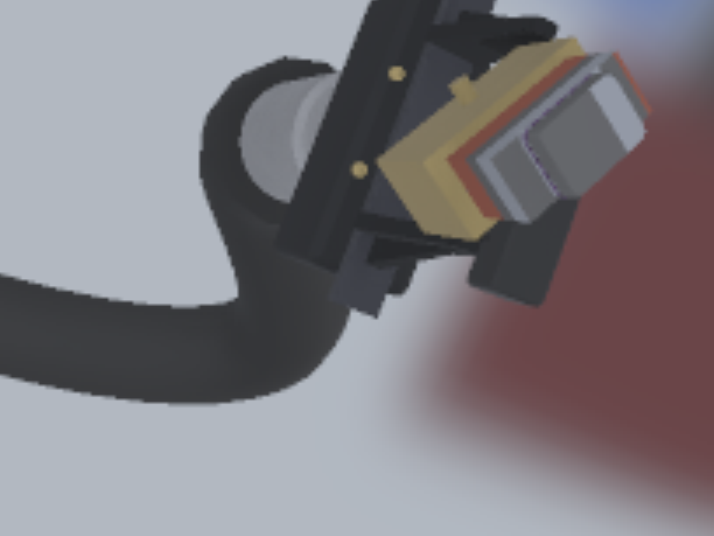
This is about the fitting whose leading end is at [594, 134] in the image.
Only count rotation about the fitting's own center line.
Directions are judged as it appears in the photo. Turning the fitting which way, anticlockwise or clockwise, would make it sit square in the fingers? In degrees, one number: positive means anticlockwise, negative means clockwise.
31
